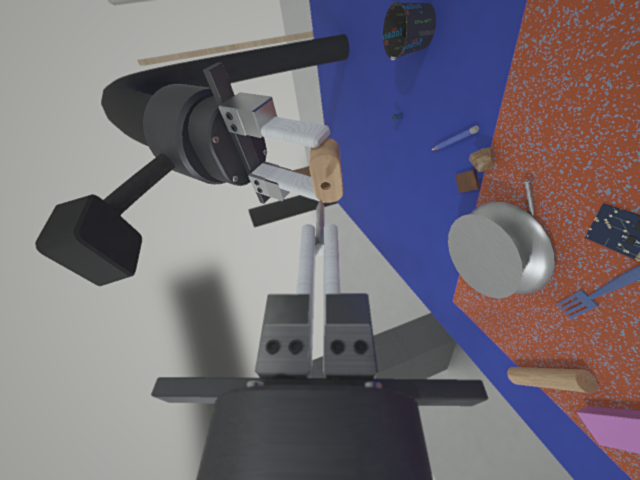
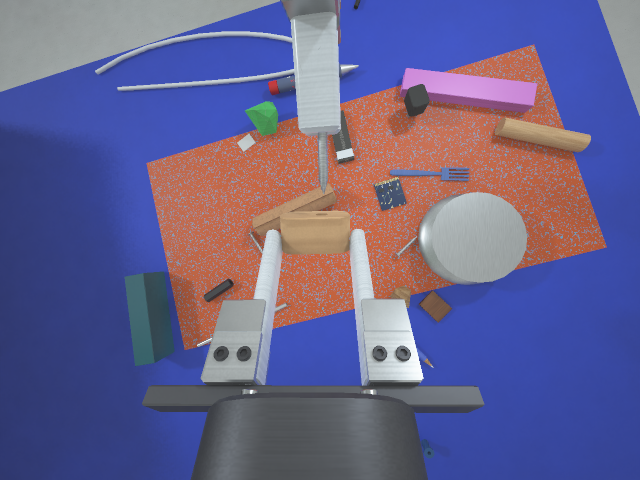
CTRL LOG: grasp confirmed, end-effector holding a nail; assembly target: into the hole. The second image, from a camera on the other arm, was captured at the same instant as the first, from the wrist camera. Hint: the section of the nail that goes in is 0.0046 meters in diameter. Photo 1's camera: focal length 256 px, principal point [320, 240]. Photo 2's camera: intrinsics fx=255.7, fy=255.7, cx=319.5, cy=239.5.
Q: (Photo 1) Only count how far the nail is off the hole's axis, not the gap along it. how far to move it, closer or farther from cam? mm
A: closer, 1.7 mm
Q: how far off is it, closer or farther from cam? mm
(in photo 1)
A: farther, 1.7 mm
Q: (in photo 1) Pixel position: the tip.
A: [320, 199]
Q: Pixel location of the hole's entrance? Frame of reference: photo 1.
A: [325, 186]
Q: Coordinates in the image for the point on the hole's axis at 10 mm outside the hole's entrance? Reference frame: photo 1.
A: [325, 196]
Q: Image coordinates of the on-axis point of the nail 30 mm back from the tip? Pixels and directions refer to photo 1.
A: [320, 237]
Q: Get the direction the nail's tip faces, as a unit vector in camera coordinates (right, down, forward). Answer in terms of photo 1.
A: [0.02, -0.78, 0.63]
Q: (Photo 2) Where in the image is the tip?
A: [323, 193]
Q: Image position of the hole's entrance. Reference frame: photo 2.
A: [321, 214]
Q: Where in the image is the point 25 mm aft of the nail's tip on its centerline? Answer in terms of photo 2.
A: [322, 140]
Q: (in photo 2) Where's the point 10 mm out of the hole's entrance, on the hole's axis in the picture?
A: [321, 195]
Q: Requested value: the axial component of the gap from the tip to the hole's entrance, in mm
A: 11.0 mm
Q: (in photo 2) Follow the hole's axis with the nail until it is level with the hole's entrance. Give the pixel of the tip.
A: [324, 215]
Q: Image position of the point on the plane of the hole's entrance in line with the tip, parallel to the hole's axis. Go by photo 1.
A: [320, 188]
